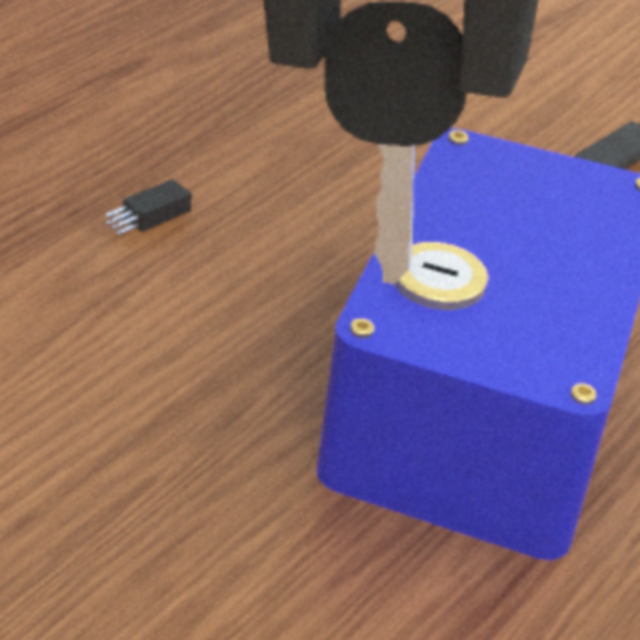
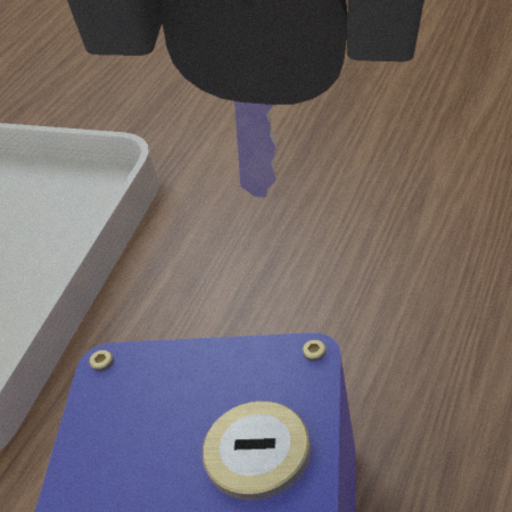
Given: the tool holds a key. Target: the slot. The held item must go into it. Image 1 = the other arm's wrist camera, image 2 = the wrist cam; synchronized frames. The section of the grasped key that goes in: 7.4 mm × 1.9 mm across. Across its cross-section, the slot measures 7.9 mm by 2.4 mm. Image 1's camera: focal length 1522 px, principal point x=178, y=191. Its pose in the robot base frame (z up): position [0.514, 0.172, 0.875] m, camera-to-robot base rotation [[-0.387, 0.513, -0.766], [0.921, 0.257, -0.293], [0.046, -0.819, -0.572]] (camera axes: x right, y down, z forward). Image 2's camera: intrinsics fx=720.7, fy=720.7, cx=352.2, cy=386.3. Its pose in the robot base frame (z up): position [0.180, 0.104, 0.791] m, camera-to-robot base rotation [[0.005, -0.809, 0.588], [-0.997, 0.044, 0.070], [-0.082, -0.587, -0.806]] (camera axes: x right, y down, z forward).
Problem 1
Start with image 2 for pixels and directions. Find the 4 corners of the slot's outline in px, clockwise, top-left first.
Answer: x=234, y=439, x=276, y=437, x=275, y=448, x=233, y=450
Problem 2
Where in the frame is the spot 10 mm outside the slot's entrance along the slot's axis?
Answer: x=244, y=414
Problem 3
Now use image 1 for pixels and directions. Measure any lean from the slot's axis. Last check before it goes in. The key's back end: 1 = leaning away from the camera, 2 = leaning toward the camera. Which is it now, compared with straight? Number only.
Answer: 1
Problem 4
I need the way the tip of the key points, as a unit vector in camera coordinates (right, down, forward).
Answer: [0.01, 0.96, 0.27]
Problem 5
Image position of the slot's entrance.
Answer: x=440, y=269
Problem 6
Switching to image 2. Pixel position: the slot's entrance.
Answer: x=254, y=444
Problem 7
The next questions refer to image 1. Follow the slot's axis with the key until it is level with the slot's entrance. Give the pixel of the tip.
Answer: x=373, y=383
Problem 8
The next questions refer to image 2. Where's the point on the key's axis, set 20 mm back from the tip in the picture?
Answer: x=258, y=122
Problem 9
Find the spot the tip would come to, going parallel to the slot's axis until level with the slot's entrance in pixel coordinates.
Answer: x=282, y=284
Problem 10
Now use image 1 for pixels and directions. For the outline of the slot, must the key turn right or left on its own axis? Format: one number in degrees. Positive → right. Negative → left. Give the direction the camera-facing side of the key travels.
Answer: 0
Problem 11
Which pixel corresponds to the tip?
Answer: x=390, y=281
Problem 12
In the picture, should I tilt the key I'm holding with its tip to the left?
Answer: Yes
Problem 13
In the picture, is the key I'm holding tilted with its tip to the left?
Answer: No
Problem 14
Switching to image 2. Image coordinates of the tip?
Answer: x=260, y=193
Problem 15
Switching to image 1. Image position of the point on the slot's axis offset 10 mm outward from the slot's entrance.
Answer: x=447, y=232
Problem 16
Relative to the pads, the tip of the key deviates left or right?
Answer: right
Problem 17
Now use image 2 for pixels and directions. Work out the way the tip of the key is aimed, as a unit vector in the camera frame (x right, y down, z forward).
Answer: [-0.10, 0.33, 0.94]
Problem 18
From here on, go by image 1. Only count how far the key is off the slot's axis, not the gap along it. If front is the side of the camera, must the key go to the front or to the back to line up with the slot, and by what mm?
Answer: To the back, 40.1 mm.
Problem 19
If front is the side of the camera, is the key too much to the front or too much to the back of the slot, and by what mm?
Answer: Too much to the front, 40.1 mm.
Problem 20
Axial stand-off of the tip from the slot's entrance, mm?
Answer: 25.1 mm
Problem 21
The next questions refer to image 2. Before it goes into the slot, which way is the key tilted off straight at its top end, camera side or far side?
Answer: Camera side
